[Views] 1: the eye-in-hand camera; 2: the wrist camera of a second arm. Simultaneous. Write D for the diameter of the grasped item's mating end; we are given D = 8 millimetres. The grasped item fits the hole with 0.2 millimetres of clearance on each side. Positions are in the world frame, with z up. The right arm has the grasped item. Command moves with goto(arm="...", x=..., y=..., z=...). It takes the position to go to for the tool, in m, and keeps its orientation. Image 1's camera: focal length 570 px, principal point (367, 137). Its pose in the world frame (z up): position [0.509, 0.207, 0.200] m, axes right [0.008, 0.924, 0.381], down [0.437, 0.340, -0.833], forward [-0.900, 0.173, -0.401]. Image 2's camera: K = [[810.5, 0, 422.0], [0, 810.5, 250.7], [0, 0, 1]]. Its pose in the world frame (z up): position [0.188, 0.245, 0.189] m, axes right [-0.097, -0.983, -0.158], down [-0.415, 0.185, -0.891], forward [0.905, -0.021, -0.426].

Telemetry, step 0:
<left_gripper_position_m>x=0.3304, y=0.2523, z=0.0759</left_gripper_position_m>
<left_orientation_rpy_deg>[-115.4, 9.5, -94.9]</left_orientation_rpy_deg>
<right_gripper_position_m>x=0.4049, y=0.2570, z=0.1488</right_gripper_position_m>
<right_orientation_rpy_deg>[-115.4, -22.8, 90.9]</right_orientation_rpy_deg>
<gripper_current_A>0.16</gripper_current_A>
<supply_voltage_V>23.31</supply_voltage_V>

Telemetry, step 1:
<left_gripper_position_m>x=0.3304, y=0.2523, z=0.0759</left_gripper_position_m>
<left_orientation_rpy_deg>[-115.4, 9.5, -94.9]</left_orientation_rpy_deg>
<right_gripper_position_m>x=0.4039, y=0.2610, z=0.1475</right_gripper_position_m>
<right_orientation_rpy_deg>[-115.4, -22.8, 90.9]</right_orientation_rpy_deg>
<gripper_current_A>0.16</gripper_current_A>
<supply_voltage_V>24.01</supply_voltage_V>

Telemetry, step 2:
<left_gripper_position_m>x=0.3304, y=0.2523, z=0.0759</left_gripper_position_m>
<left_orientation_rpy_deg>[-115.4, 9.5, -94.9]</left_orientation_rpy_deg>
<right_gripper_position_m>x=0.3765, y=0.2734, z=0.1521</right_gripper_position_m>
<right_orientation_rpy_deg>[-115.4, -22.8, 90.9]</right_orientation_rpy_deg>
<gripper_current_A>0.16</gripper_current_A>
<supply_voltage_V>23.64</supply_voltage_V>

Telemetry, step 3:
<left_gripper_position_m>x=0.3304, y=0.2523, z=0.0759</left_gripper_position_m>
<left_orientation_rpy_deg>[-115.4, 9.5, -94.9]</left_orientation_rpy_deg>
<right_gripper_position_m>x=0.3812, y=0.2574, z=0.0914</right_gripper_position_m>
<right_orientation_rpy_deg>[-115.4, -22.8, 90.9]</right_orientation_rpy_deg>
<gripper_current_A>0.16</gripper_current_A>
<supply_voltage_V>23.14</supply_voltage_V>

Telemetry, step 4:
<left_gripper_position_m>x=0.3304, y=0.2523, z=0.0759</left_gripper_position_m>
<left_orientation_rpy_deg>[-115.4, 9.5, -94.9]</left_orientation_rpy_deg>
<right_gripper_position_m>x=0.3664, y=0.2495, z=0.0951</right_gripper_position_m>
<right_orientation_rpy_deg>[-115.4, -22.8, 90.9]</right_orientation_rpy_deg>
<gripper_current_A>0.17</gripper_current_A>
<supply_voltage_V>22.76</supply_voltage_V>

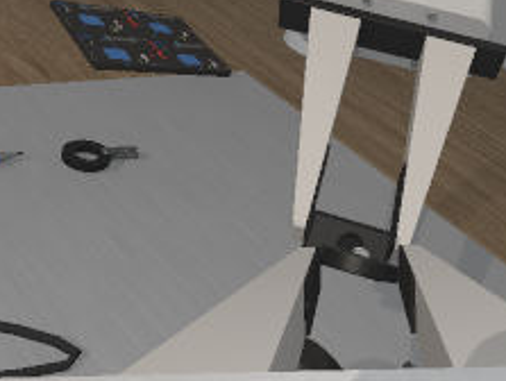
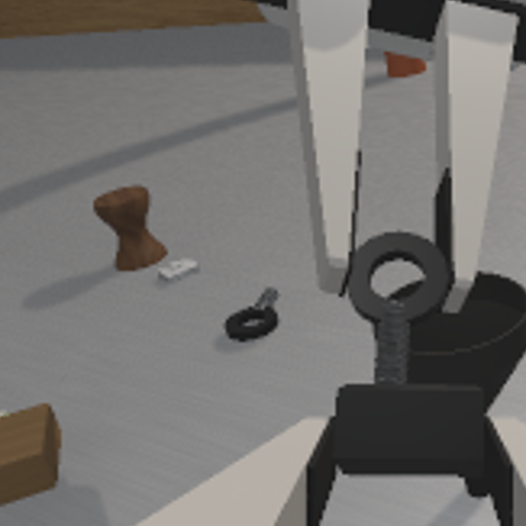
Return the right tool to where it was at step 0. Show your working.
Now at x=0.3664, y=0.2495, z=0.0951
Move by x=0.0385, y=0.0075, z=0.0537
x: 0.3664 + 0.0385 = 0.4049
y: 0.2495 + 0.0075 = 0.2570
z: 0.0951 + 0.0537 = 0.1488
=> goto(arm="right", x=0.4049, y=0.2570, z=0.1488)
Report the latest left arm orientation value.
[-115.4, 9.5, -94.9]
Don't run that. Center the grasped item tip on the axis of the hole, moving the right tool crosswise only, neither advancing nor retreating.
goto(arm="right", x=0.3636, y=0.2451, z=0.0972)
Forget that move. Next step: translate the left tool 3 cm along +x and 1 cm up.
goto(arm="left", x=0.3604, y=0.2523, z=0.0859)
